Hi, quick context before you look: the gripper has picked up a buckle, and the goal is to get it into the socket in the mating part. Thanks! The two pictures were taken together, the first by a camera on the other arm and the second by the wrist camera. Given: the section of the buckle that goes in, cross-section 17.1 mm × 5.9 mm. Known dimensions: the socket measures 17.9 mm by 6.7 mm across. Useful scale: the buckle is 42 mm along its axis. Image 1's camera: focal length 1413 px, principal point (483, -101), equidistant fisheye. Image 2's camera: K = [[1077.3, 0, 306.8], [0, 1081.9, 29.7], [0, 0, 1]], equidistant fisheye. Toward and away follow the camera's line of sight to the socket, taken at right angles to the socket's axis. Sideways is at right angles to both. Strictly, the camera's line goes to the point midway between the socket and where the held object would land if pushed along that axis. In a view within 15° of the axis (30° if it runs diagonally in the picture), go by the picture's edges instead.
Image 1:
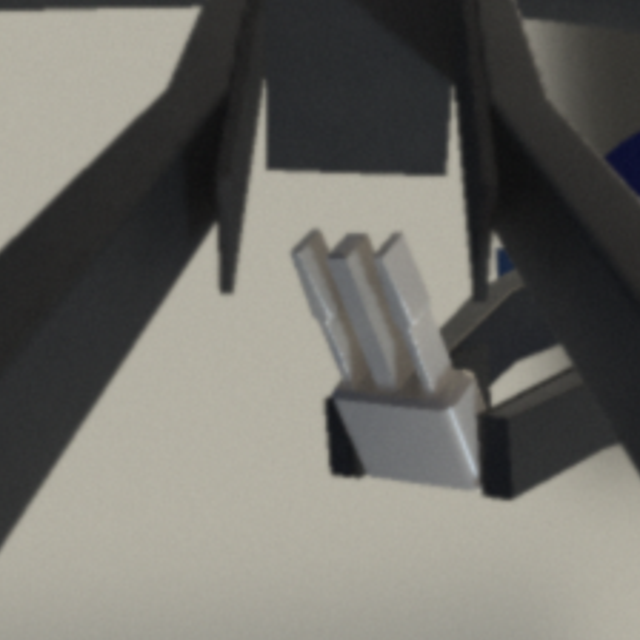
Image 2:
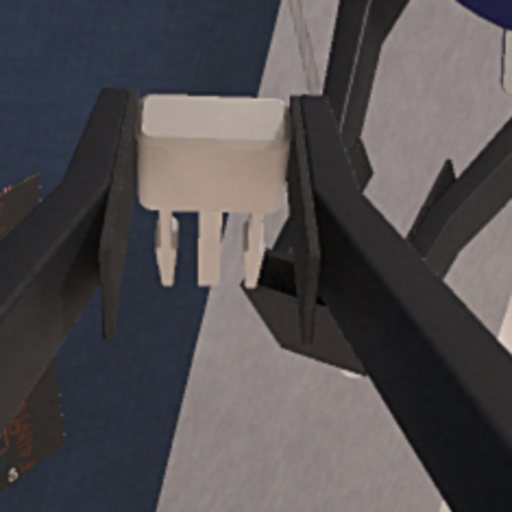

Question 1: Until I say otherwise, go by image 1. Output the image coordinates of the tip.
(345, 243)

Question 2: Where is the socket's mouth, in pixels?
(357, 150)

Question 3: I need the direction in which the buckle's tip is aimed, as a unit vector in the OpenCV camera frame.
[-0.27, -0.92, -0.29]

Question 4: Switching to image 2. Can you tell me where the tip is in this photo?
(209, 271)

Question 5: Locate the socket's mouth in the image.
(295, 280)

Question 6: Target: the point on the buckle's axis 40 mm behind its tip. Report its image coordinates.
(213, 124)

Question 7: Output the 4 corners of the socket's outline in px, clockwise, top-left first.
(264, 253), (344, 278), (328, 308), (248, 281)

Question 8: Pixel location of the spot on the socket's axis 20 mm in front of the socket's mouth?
(263, 222)

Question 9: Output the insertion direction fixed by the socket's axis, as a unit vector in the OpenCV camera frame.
[0.28, 0.67, 0.68]

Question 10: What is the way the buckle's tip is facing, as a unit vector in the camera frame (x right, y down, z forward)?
[-0.09, 0.68, 0.73]

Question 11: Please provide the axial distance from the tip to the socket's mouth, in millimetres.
25.0 mm

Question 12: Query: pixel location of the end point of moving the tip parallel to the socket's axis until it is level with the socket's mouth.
(256, 339)

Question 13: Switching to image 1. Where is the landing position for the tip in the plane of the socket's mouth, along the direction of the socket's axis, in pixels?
(349, 87)

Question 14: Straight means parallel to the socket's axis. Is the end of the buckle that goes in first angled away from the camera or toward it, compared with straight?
away

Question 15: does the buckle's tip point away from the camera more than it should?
yes

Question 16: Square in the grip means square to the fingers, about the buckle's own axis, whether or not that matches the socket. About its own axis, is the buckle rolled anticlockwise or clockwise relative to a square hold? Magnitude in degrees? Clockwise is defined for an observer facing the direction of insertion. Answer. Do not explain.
0°

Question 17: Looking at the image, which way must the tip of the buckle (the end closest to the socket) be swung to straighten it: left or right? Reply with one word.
right

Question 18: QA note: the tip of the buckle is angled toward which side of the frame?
Left

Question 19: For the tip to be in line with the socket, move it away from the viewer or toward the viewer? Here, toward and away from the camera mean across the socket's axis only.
toward

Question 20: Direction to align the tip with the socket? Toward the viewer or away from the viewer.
toward

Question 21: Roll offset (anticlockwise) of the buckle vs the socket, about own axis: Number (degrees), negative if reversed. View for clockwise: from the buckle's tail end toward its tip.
+29

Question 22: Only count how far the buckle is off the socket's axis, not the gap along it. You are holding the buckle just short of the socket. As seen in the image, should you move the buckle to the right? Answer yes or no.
Yes

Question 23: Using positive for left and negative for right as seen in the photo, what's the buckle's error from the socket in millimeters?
+1.1 mm

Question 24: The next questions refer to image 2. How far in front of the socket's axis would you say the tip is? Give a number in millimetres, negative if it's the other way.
+6.8

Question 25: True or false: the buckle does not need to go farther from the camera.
False
